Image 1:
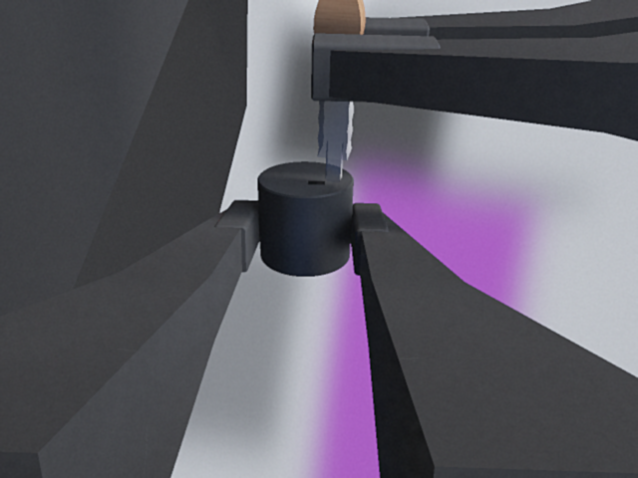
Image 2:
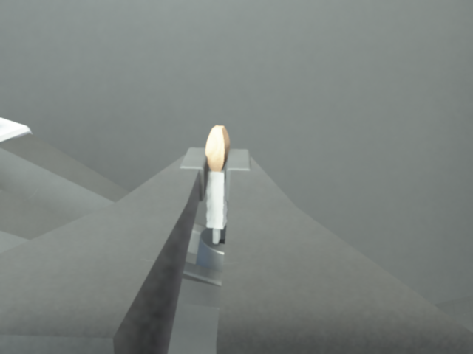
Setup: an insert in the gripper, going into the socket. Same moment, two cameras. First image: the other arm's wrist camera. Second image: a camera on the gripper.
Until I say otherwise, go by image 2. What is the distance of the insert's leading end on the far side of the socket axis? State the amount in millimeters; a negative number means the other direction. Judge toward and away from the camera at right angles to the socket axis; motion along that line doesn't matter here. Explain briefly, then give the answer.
Image 2: tip at [216, 241], socket at [222, 241]
Image 1: tip at [333, 180], socket at [316, 182]
Let g be the gap along the axis, d the offset away from image 2's camera, and s the offset to the right in image 2
s ≈ -2.3 mm
In image 2 it looks -0.8 mm out along the axis: 0.88 g + 0.47 d = -0.8
In image 1 it looks 4.7 mm across the axis (right is positive): -1.0 d + 0.06 s = 4.7
Solving: g = 1.7 mm, d = -4.8 mm
Answer: -4.8
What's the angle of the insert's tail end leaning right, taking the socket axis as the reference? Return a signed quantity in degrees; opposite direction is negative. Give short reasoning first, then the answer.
Tip at [216, 241]
30 mm back along its center line: [217, 174]
If it were straight, that would be at [227, 175]
The difference has a component of 10.1 px left
At about 2.51 px/mm, that's 10.1 / 2.51 = 4.0 mm
Its tail end leans asin(4.0 / 30) = 8° that way, so its tip points right
Answer: -8
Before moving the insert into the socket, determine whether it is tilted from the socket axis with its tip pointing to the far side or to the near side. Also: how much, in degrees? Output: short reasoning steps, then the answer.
If it were straight, the insert would be seen about 62° from end-on
It's seen about 62° from end-on
Its tail end leans 62 - 62 = 0°
Answer: 0°
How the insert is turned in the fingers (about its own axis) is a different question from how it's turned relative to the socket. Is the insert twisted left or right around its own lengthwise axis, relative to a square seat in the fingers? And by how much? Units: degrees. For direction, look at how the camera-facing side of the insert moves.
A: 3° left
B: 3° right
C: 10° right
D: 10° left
D
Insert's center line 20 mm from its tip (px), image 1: [336, 110]
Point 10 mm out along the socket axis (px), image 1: [316, 147]
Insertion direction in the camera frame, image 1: [-0.02, 0.88, 0.47]
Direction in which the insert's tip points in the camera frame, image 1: [-0.02, 0.81, 0.59]
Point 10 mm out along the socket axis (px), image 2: [225, 220]
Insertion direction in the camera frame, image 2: [-0.17, 0.94, 0.31]
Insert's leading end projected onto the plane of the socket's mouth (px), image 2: [215, 245]
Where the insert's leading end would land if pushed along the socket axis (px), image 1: [333, 186]
